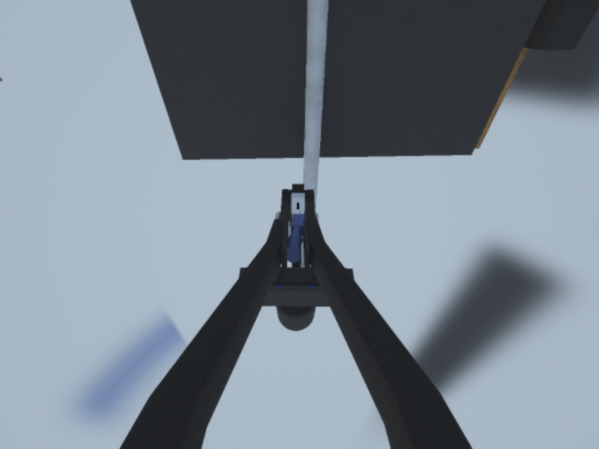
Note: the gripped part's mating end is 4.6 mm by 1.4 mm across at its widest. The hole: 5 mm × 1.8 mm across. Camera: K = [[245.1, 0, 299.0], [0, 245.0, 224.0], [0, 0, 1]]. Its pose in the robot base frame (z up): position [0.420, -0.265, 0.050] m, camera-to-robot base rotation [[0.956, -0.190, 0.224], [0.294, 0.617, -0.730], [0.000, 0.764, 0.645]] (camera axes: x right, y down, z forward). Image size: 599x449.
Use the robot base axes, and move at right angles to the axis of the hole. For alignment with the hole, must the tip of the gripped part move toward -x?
yes

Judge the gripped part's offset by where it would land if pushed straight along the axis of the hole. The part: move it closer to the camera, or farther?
Farther

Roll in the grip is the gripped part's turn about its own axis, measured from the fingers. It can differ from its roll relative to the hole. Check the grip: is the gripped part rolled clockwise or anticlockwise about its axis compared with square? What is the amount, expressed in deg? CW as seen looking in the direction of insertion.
Can't tell exactly from this view: somewhere between 23 degrees clockwise and 15 degrees anticlockwise. I'd look again from closer, or from another side.

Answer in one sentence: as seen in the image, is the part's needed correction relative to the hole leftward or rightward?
Its needed correction is leftward.

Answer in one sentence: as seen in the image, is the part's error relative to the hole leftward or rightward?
Its error is rightward.

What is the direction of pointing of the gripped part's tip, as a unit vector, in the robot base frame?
[0.36, -0.91, 0.21]

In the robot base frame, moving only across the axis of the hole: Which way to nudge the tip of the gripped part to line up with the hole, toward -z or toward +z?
+z

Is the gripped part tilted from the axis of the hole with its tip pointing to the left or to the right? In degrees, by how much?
right, 5 degrees

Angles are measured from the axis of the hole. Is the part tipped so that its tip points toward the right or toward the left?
Its tip points toward the right.

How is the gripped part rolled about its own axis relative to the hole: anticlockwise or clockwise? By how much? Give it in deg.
Can't tell exactly from this view: probably between 12 degrees clockwise and 26 degrees anticlockwise. A closer look or another angle would help.

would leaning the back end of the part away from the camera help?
yes

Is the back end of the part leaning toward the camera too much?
Yes

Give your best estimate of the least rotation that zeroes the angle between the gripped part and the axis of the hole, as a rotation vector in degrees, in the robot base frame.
[5, 1, -5]
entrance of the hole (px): (298, 205)
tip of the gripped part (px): (299, 215)
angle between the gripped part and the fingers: 5 degrees
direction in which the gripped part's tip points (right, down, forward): [0.08, -0.47, 0.88]
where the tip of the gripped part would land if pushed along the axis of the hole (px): (299, 204)
